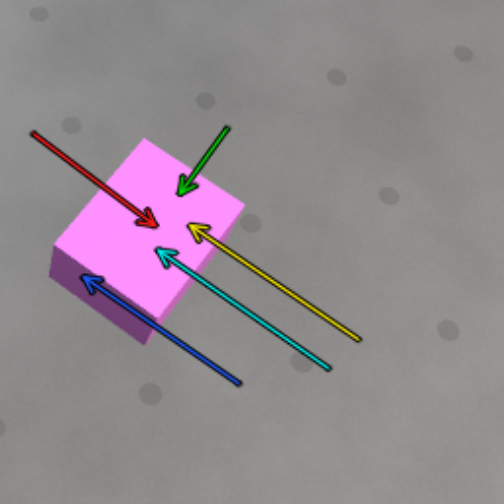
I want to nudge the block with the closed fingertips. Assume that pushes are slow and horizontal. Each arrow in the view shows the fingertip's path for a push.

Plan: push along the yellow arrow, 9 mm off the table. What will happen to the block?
It slides, and turns counterclockwise by about 20° (seen from above).
